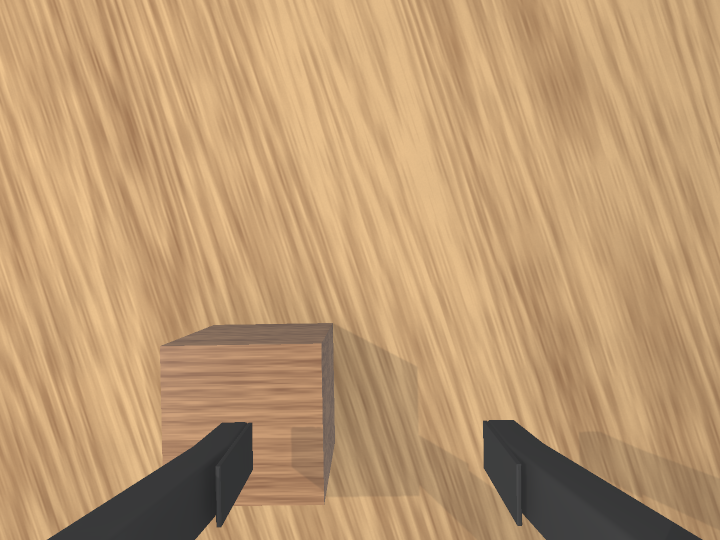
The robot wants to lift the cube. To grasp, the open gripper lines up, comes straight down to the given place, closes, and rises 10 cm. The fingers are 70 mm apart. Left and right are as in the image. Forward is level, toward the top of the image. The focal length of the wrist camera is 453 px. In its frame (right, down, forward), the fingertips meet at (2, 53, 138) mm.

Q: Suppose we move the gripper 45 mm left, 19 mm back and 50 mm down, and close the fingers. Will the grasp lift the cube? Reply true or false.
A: true

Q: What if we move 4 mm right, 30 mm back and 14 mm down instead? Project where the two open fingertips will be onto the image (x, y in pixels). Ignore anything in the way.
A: (274, 517) and (483, 516)

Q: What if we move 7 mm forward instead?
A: (252, 422) and (483, 420)

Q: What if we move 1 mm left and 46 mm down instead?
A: (278, 400) and (451, 399)

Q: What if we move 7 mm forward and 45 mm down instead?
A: (280, 383) and (453, 381)

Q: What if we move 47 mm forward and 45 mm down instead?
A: (280, 285) and (454, 283)

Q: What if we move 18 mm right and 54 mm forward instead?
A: (311, 267) and (543, 264)

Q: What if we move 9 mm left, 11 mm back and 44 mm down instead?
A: (256, 428) and (430, 427)
